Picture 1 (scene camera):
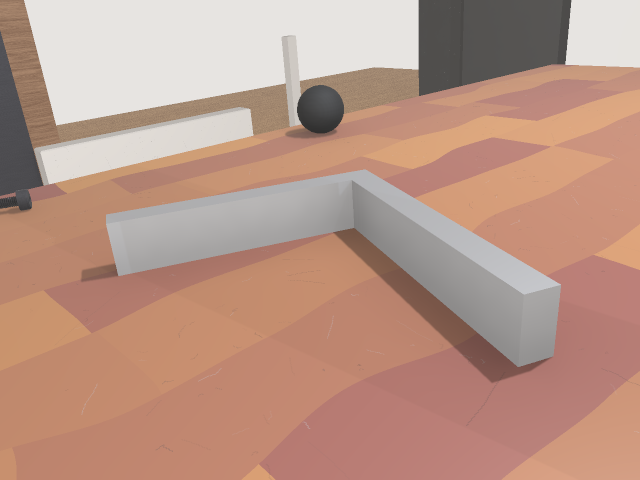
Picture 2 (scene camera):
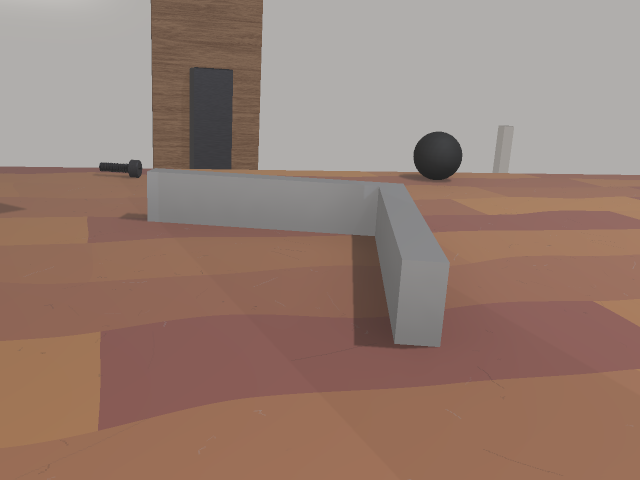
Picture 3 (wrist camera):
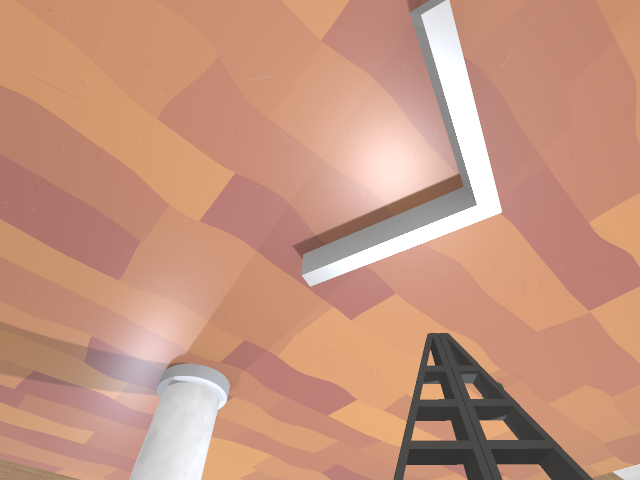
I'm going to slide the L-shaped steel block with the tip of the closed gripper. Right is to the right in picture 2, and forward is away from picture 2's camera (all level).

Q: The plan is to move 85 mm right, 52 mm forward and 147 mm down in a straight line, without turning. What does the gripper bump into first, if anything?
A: Nothing
